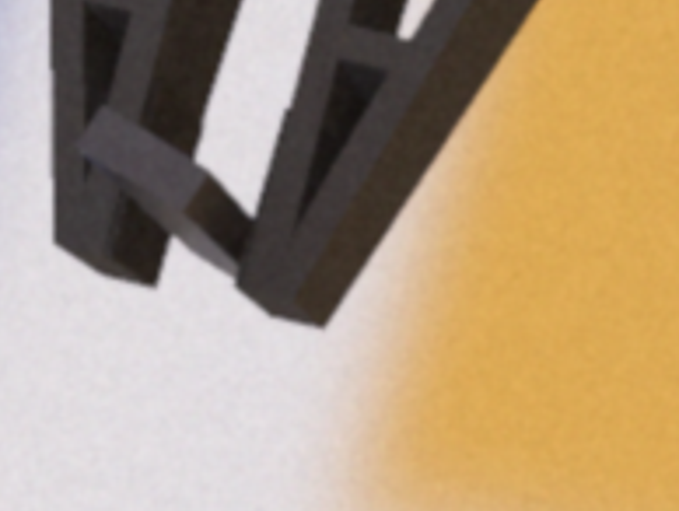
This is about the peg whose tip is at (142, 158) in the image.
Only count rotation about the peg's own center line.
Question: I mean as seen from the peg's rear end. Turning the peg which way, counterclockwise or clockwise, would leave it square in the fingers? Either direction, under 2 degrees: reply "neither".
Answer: Clockwise
